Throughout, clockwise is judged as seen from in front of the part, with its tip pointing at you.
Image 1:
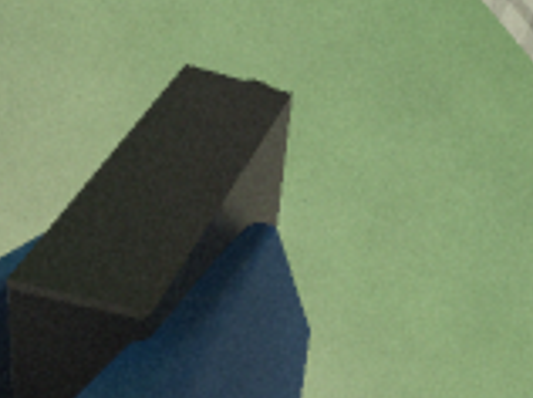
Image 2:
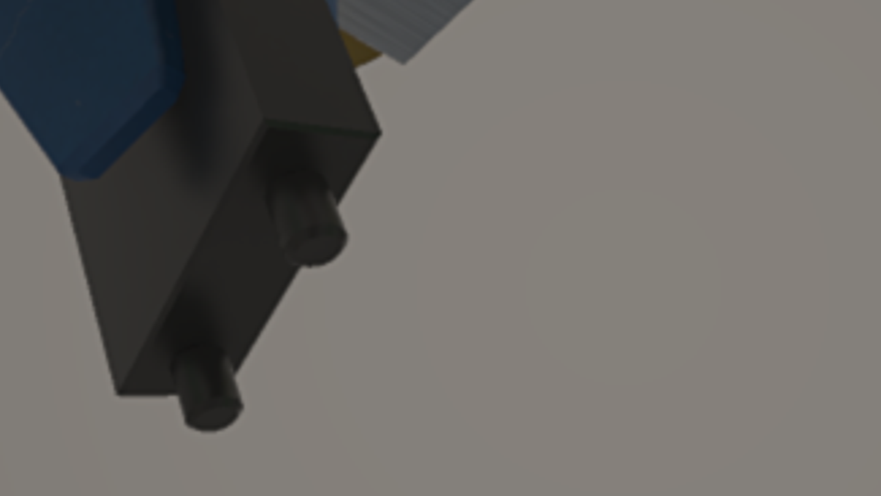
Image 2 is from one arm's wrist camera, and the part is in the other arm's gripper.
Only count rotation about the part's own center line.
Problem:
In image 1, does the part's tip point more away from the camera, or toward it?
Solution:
Away

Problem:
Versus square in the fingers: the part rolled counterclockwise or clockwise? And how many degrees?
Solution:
Counterclockwise, 19°
